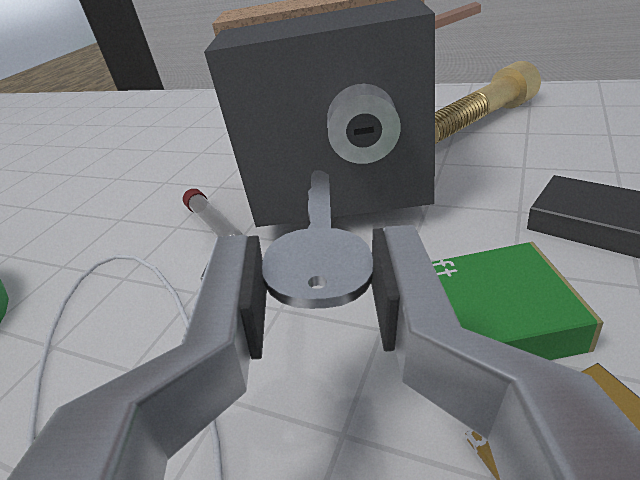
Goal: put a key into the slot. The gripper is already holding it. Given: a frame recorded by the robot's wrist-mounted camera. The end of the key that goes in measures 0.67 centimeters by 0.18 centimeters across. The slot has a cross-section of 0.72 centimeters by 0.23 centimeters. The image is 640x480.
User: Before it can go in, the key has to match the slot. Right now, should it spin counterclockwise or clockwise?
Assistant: counterclockwise
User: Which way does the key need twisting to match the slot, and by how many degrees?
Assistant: Counterclockwise, 6.3°
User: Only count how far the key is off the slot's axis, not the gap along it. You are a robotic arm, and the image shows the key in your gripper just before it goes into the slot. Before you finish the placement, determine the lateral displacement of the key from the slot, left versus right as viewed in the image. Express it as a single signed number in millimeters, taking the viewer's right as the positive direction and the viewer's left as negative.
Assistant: -16.4 mm
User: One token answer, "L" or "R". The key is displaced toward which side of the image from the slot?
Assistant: L
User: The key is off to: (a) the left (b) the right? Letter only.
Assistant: a
